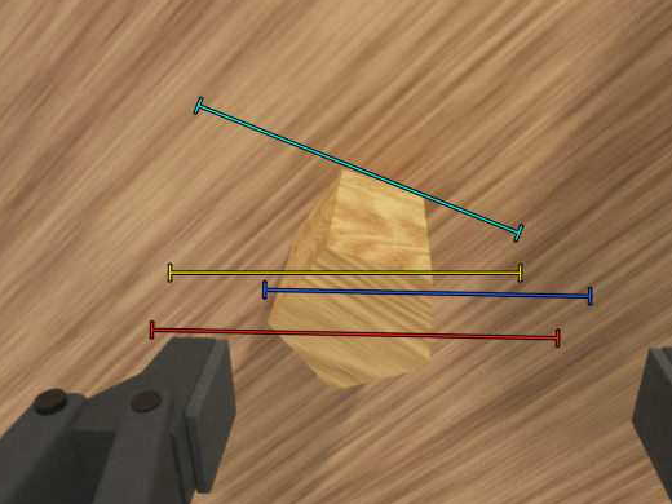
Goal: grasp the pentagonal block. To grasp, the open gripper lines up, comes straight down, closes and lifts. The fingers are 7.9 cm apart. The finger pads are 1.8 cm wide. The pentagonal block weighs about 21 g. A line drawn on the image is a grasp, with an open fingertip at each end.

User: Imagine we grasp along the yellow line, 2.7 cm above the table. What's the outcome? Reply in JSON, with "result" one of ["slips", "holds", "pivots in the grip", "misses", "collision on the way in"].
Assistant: {"result": "holds"}
